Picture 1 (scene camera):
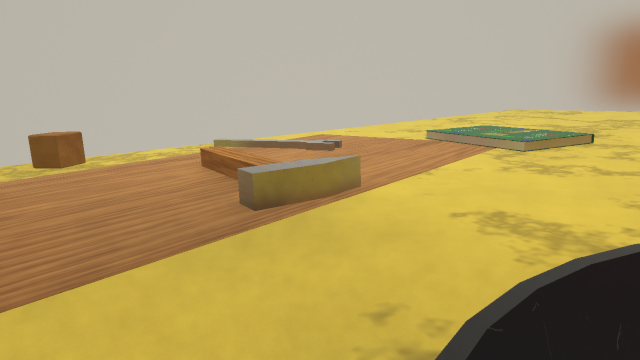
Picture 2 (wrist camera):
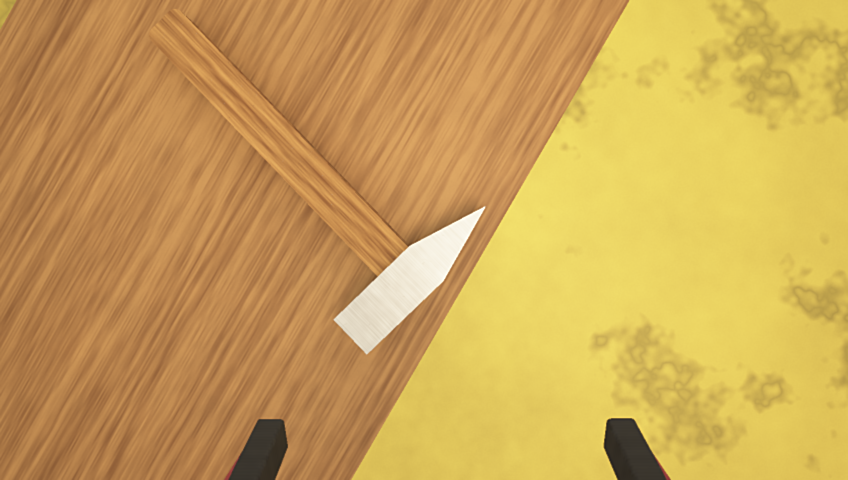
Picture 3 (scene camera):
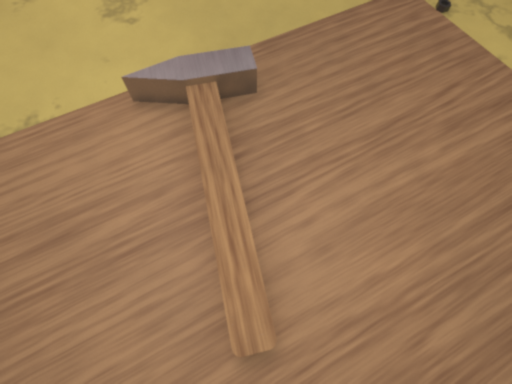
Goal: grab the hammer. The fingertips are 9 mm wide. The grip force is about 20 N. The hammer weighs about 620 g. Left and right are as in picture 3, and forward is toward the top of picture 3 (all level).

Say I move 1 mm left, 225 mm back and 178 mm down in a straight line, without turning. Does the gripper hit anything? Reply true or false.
true
